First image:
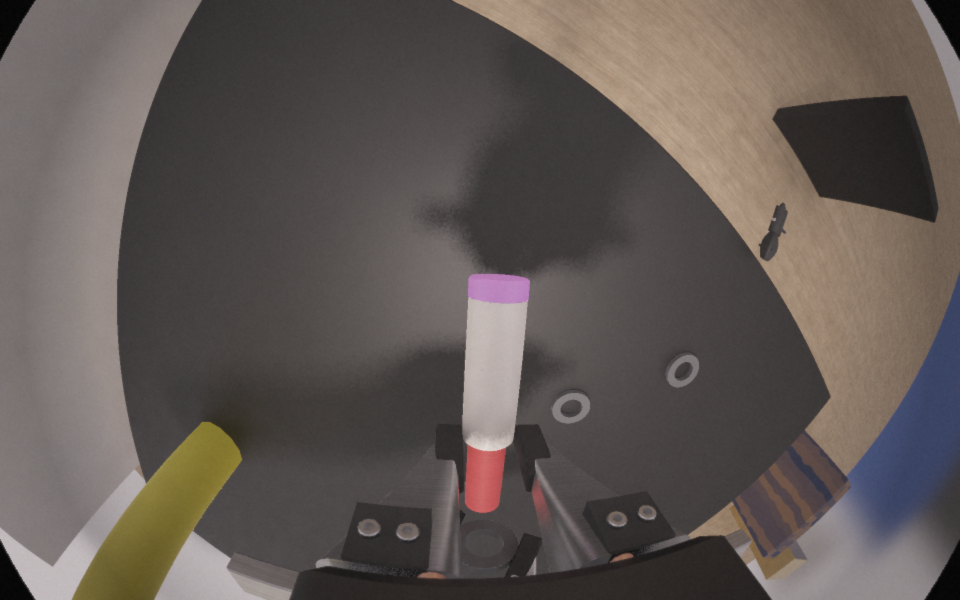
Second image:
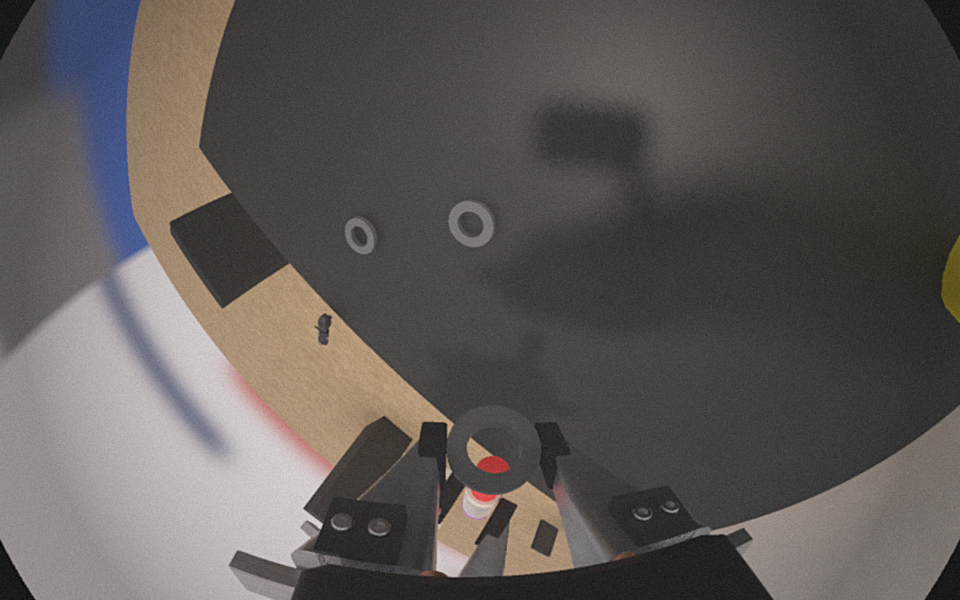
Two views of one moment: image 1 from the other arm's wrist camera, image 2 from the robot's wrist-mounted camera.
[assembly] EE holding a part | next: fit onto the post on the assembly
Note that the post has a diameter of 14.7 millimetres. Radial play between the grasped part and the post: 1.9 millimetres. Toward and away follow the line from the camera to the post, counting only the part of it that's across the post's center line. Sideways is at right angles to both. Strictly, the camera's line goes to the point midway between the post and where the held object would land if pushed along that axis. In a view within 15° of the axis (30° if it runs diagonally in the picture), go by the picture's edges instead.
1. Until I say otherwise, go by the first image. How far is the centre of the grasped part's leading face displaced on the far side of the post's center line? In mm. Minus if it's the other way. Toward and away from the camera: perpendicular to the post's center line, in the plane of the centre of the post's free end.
-1

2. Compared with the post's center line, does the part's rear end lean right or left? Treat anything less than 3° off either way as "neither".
neither

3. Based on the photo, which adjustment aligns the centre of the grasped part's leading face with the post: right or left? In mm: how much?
left, 3 mm

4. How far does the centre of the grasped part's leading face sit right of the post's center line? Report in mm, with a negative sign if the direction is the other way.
3

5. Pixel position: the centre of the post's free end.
(482, 500)

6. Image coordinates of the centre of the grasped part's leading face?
(484, 542)

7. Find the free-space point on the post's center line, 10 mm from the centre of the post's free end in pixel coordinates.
(480, 515)

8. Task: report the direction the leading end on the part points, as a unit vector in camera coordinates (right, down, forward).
[0.06, -0.98, -0.18]

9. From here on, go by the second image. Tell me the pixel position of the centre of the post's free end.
(492, 471)

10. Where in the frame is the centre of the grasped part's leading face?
(493, 451)

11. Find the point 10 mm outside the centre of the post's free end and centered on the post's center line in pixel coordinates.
(495, 465)

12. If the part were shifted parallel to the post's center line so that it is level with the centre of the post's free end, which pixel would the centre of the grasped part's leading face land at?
(485, 472)

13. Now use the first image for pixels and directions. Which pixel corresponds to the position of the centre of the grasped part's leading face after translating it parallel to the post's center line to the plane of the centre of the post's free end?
(488, 503)
